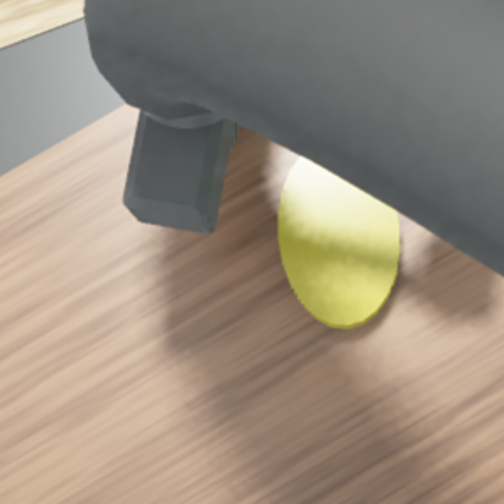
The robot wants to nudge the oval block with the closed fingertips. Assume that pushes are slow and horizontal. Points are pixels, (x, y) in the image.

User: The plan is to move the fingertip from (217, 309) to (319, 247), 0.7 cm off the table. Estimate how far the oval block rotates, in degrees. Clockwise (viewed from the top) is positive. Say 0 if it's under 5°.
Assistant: 0
